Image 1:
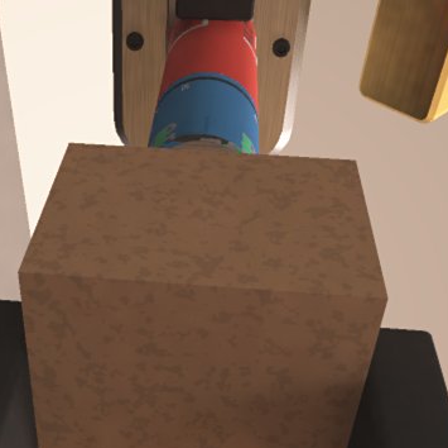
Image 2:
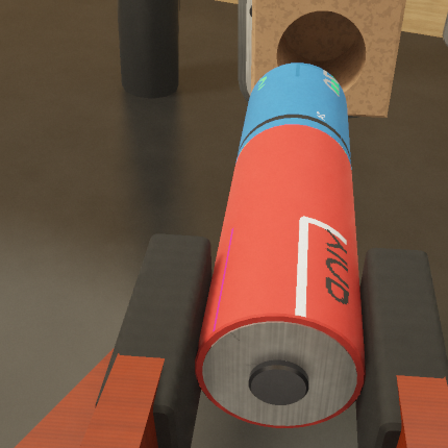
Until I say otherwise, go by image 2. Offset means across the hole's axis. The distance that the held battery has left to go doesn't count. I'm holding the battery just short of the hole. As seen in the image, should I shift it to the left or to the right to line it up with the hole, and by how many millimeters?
To the right, 4.4 mm
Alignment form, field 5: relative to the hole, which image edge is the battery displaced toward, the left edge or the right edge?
Left edge
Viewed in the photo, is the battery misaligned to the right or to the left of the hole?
Left
